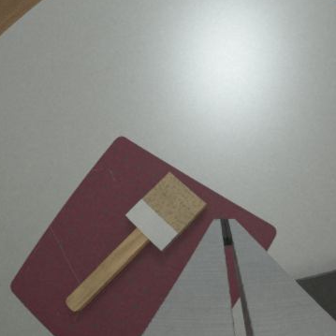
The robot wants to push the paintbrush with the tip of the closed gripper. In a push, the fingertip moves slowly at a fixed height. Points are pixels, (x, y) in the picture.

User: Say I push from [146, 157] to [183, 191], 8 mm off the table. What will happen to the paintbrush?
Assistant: It slides, and turns clockwise by about 15° (seen from above).
